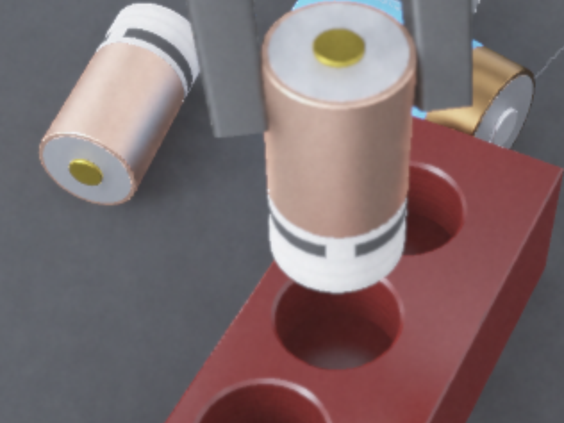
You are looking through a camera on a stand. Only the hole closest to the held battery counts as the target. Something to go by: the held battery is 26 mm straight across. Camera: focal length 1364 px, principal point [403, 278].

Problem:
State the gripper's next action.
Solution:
It's lined up and straight, so guide it straight in.
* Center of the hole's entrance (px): [337, 314]
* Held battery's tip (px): [337, 239]
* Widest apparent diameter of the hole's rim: 126 px
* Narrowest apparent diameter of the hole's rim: 101 px
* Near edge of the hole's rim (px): [338, 367]
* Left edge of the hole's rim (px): [274, 315]
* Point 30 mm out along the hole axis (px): [337, 223]
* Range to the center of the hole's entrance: 28.8 cm
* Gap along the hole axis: 25.2 mm
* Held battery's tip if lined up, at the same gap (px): [337, 239]
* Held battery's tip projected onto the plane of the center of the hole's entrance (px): [337, 315]
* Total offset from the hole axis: 0.2 mm
